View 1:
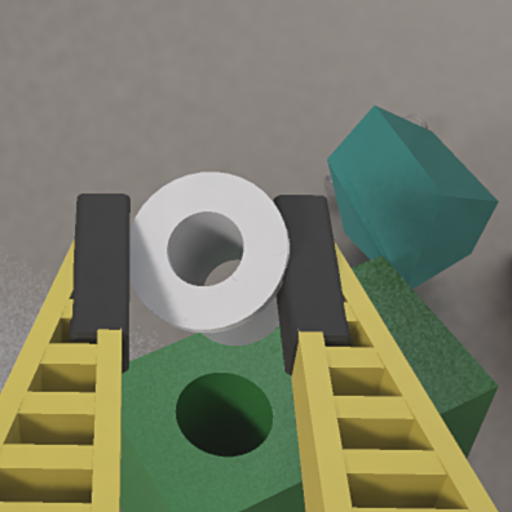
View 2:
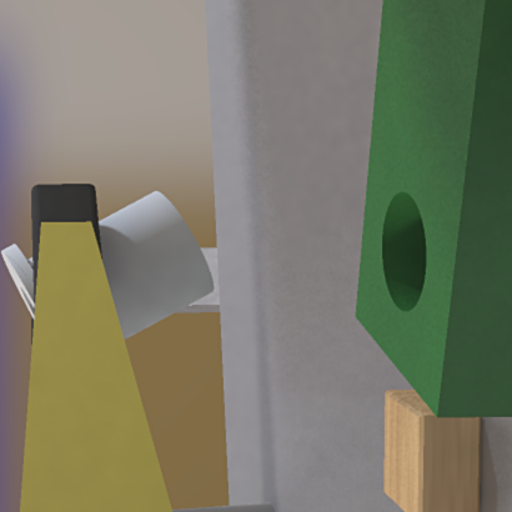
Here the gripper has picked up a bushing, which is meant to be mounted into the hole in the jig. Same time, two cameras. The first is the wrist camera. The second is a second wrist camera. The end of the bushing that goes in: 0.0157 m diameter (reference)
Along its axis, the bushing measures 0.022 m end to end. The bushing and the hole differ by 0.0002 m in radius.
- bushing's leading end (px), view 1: (236, 293)
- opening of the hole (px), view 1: (224, 413)
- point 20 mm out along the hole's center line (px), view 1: (232, 341)
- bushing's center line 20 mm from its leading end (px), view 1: (208, 253)
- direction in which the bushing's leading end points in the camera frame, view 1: [0.29, 0.37, 0.88]
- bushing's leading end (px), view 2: (182, 241)
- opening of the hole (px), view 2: (402, 251)
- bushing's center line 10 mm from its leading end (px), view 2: (118, 276)
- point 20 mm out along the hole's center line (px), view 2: (251, 253)
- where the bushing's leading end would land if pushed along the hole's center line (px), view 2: (398, 239)
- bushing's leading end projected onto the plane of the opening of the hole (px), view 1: (223, 401)

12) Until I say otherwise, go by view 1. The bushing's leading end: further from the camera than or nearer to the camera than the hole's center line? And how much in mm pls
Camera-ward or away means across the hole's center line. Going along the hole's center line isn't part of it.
further, 2.3 mm

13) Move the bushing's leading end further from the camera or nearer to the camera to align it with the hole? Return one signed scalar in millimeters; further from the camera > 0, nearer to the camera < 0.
-2.3

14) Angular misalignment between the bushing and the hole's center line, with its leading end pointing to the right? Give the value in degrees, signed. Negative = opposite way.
12

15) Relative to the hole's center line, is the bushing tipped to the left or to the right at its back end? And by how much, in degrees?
left, 12 degrees

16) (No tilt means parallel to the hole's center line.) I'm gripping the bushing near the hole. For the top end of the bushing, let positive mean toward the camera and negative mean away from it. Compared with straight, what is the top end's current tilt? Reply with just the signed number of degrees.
25

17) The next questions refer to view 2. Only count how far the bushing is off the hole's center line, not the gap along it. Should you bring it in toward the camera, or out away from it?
In toward the camera
